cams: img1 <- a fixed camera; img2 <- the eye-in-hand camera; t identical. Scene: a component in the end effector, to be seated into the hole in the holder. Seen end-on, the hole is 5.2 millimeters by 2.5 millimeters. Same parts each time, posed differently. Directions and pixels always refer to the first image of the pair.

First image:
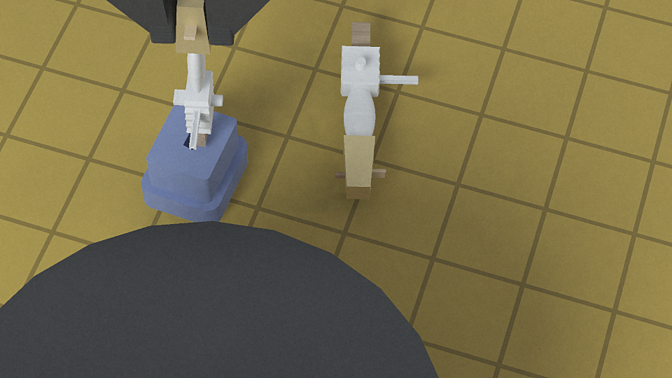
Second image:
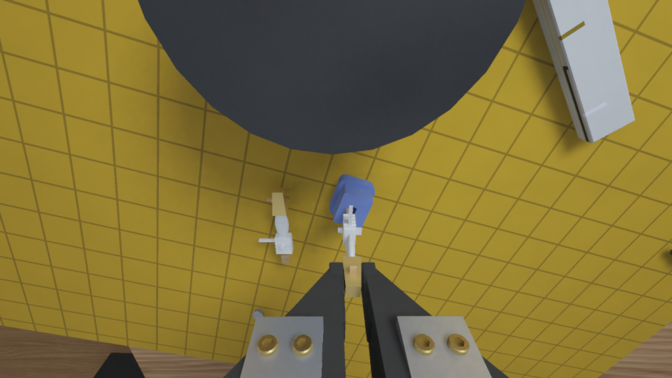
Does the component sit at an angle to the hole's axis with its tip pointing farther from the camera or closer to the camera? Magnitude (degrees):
closer, 1°
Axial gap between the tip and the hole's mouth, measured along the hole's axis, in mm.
1 mm

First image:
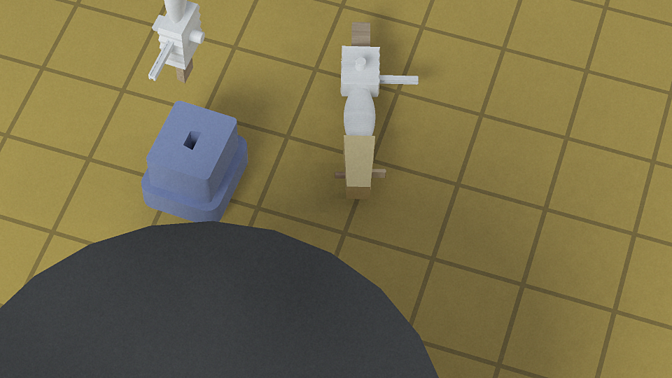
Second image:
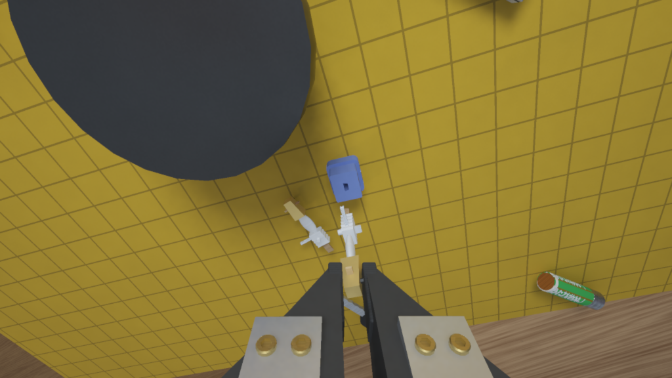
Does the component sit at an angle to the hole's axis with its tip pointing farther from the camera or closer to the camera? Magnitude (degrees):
0°
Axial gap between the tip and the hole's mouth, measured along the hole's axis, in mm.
24 mm

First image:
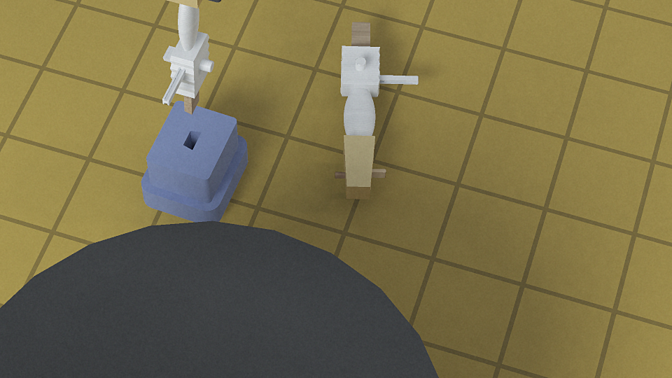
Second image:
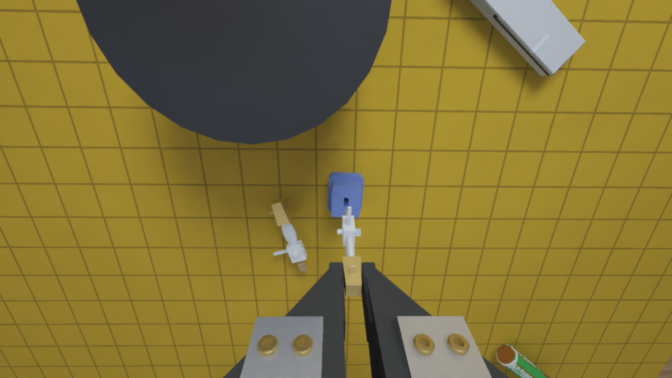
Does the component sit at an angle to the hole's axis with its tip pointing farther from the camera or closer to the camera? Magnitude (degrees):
closer, 5°
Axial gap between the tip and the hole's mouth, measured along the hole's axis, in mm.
11 mm

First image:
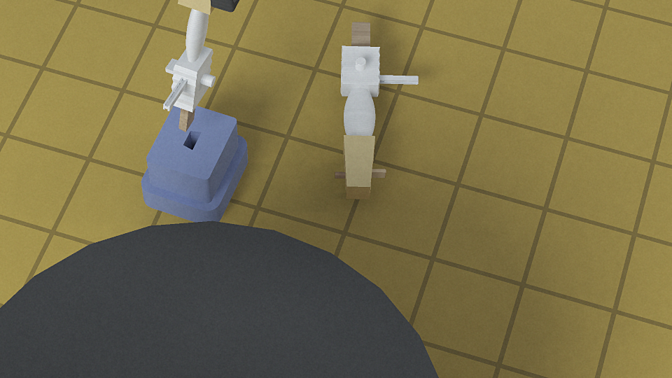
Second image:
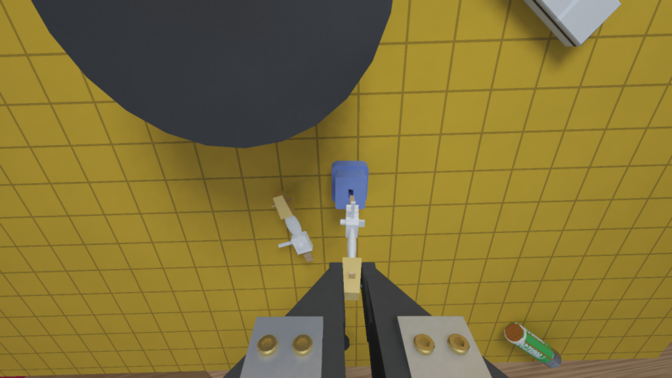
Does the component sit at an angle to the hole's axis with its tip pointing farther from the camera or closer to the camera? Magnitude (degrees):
closer, 11°
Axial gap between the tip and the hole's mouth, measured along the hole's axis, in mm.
8 mm
